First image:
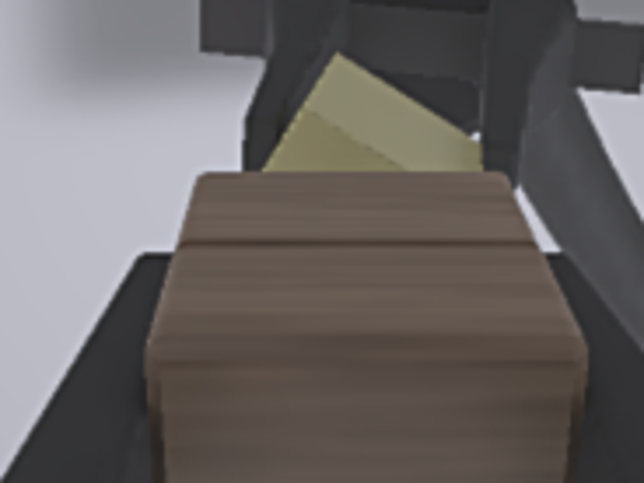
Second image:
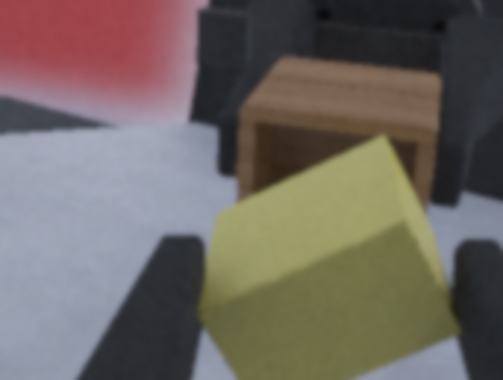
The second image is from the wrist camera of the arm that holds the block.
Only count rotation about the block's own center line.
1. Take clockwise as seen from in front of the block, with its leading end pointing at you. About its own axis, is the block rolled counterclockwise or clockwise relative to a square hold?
clockwise

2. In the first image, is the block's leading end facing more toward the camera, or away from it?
toward

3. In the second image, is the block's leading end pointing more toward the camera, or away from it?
away

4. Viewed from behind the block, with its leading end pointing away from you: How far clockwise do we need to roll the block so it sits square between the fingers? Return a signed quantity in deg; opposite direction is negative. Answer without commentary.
28

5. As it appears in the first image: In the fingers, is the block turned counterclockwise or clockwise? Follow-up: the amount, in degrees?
clockwise, 28°

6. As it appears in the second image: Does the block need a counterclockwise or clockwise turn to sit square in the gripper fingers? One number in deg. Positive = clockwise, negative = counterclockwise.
28
